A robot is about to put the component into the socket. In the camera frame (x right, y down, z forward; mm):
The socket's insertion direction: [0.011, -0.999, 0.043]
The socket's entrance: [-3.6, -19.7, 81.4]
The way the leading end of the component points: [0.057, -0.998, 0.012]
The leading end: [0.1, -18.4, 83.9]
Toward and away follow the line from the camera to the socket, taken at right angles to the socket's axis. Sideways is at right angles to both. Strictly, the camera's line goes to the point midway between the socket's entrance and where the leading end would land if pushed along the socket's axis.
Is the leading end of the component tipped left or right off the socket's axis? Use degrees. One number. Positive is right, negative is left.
+3
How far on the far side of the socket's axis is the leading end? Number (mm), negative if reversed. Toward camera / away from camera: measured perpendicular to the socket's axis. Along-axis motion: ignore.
+2.5
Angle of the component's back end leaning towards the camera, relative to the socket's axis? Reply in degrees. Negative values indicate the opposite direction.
-2
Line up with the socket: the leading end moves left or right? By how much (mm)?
3.8 mm left
